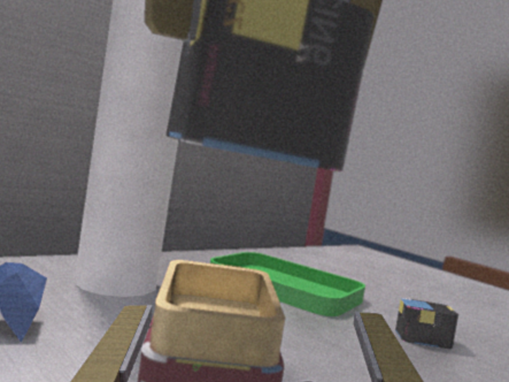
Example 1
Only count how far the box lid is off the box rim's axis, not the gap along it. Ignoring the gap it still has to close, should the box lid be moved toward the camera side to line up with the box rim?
No
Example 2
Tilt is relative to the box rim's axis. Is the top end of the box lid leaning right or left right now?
Right
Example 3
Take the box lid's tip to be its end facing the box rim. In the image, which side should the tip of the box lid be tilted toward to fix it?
Right
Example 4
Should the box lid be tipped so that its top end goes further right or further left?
left
